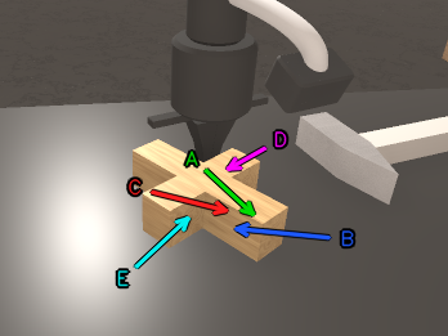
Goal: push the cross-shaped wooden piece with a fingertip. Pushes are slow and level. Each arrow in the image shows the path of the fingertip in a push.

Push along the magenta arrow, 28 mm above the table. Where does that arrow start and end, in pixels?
From (264, 148) to (228, 168)

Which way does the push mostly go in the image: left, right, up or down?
left

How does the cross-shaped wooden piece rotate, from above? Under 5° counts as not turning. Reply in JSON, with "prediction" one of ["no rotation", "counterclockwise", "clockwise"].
{"prediction": "no rotation"}
